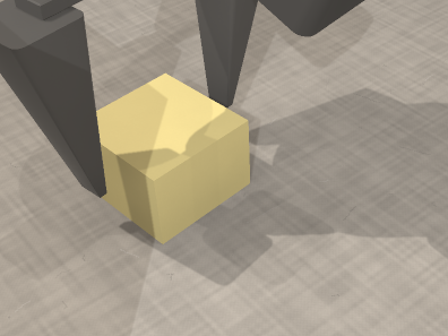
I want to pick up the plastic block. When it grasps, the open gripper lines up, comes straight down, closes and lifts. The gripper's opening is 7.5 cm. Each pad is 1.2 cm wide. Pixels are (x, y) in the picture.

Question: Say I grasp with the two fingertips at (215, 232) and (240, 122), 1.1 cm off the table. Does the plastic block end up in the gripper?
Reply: No.
